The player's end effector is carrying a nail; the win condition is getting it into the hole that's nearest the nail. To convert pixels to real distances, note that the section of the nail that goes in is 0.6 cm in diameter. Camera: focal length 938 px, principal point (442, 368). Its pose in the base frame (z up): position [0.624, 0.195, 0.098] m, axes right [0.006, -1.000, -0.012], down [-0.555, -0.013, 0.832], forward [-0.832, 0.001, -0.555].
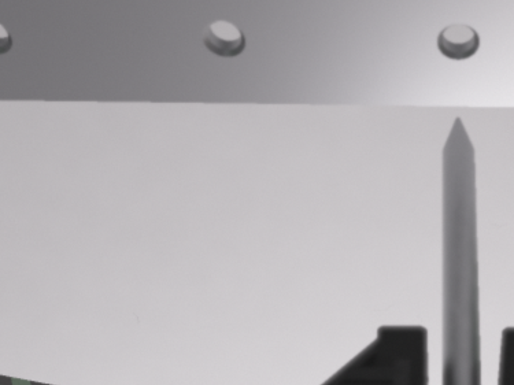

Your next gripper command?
It's lined up and straight, so push it straight in.
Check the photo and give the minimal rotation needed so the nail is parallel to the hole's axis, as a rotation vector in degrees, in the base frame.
[-1, 0, 0]
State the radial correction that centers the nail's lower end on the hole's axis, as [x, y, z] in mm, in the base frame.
[0.0, 0.0, 0.0]
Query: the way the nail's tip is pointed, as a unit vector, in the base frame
[0.00, 0.01, -1.00]
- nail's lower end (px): (458, 118)
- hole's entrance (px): (458, 42)
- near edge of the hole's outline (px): (458, 28)
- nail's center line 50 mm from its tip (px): (461, 336)
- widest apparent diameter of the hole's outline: 33 px
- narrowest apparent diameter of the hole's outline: 28 px
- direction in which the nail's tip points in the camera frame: [0.00, -0.83, 0.55]
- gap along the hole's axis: 22.3 mm
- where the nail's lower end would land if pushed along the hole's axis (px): (458, 42)
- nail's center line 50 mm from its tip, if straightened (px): (457, 336)
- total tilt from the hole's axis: 1 degree
